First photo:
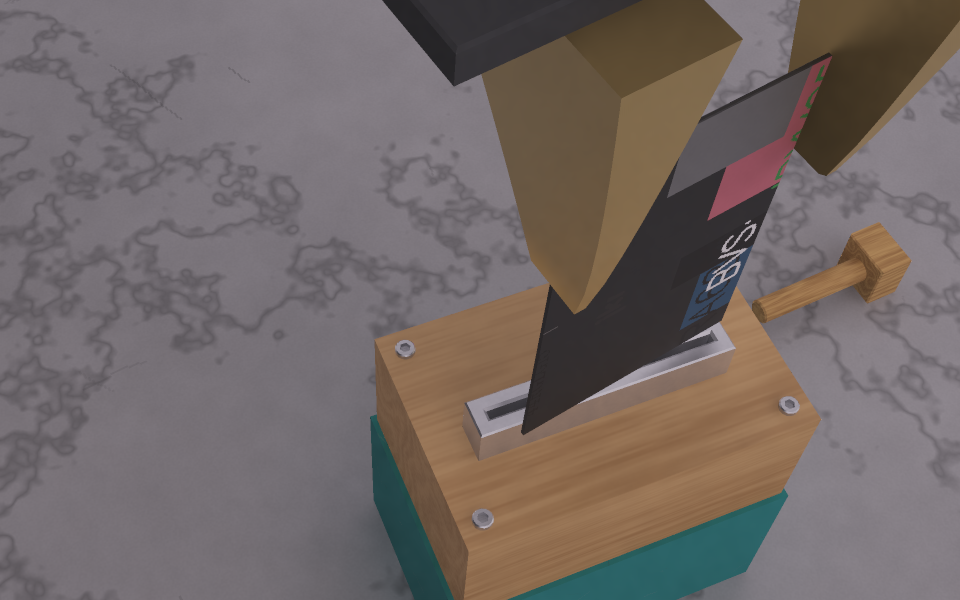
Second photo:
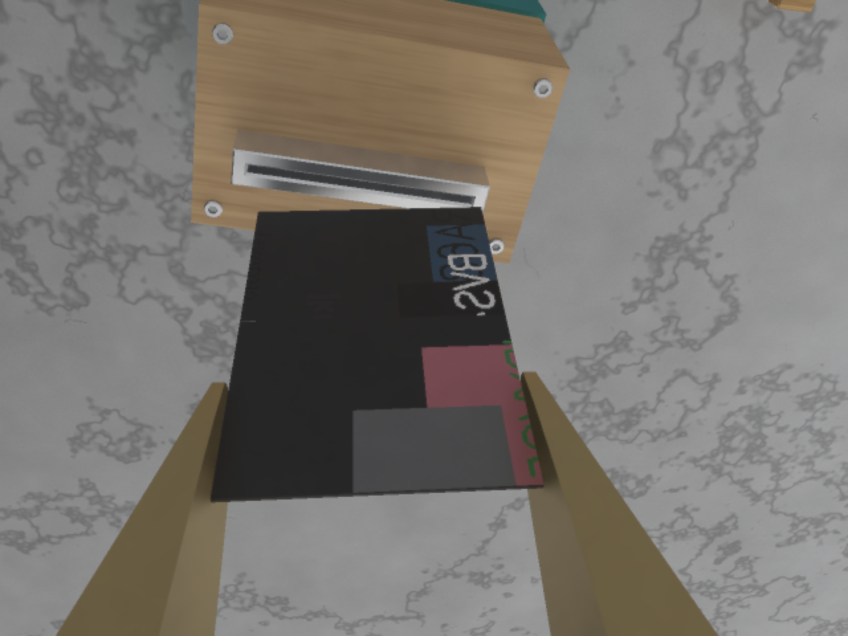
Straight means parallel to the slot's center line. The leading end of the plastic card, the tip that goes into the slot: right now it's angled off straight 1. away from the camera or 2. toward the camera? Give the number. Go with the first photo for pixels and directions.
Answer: 1

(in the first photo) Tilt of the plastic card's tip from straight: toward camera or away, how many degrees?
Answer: Away, 2°

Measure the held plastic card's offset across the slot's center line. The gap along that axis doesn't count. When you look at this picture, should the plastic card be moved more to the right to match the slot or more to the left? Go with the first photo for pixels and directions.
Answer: left

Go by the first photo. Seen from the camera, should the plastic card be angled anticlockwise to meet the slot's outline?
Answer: No

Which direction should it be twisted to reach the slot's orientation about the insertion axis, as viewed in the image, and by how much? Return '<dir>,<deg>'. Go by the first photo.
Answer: clockwise,11

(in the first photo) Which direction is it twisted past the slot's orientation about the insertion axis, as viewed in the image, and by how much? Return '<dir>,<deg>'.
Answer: counterclockwise,11

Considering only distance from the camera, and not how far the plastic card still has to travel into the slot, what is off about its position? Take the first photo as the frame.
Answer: It is too close to the camera
